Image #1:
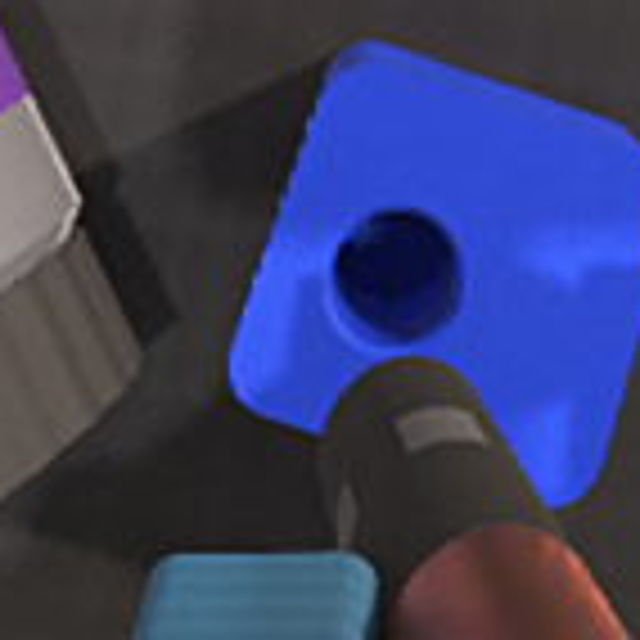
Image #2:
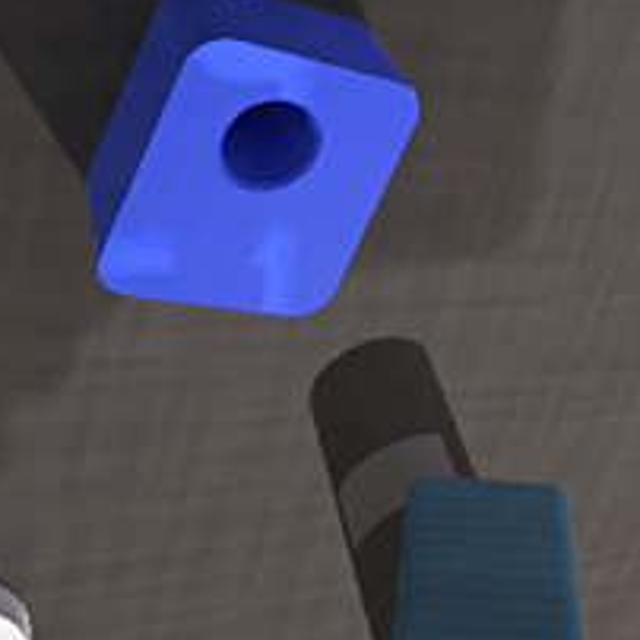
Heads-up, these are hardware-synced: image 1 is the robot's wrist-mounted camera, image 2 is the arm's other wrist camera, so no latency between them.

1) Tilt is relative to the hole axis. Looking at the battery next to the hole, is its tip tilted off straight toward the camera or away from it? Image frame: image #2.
Its tip is tilted off toward the camera.
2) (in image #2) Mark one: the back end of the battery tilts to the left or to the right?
left
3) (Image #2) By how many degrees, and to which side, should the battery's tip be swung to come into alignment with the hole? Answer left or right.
4 degrees, left
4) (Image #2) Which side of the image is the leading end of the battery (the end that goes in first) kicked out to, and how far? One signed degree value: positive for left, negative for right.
-4°
